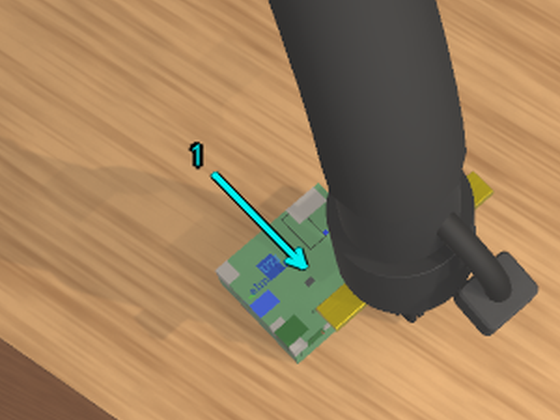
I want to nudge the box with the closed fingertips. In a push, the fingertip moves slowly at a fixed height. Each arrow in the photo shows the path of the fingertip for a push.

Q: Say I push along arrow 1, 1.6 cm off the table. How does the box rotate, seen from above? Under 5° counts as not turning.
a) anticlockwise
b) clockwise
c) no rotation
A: c
